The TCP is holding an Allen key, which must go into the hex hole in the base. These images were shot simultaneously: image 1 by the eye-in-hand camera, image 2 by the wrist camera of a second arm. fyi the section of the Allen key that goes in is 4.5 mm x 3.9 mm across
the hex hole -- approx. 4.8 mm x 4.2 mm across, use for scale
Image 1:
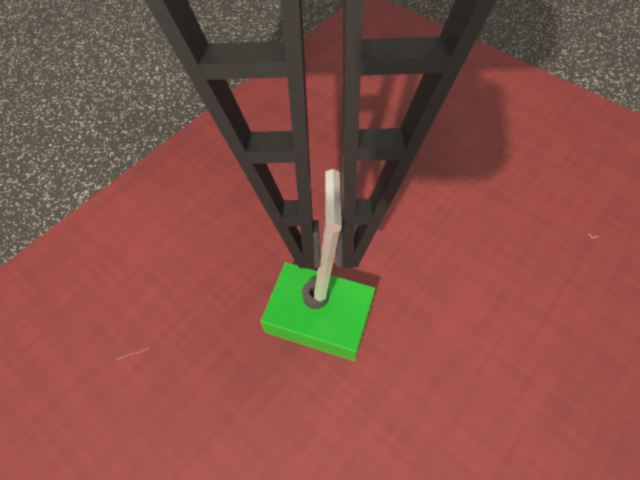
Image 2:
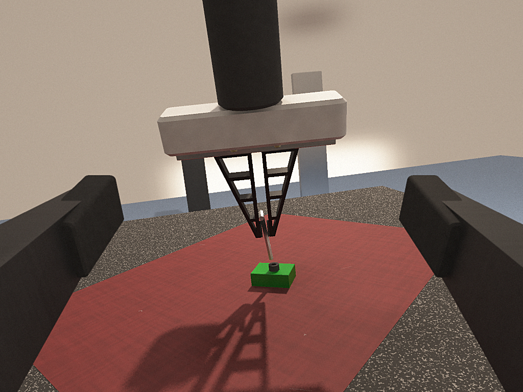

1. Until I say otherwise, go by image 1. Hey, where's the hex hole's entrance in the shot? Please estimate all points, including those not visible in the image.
(315, 291)
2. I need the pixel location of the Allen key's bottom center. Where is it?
(319, 295)
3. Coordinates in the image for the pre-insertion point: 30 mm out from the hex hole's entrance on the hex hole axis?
(311, 252)
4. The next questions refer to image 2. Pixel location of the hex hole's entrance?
(273, 264)
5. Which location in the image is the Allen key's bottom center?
(271, 259)
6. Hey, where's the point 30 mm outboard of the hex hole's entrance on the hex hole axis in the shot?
(270, 233)
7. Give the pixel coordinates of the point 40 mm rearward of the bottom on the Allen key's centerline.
(262, 219)
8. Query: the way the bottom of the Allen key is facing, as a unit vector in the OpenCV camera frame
[0.21, 0.95, 0.24]
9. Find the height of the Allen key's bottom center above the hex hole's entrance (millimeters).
3.9 mm
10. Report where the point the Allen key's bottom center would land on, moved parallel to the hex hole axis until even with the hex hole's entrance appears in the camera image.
(271, 262)
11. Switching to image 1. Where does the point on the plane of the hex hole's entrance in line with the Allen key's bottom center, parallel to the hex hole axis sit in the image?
(320, 300)
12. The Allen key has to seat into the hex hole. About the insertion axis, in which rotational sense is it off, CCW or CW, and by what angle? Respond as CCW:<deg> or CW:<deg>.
CCW:19
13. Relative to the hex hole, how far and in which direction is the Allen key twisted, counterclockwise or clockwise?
It's twisted 19° counterclockwise.
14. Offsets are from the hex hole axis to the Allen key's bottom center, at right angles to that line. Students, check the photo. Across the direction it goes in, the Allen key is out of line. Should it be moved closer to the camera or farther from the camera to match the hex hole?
Farther
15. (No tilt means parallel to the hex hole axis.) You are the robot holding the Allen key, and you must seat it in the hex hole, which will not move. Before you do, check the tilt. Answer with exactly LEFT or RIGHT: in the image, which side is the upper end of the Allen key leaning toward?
RIGHT
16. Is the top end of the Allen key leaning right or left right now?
Right
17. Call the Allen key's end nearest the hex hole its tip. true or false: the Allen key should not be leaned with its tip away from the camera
false
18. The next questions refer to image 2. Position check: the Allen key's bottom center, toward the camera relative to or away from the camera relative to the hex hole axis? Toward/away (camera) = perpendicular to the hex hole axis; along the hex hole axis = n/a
away
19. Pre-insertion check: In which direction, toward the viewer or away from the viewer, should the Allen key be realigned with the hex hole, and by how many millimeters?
Toward the viewer, 3.5 mm
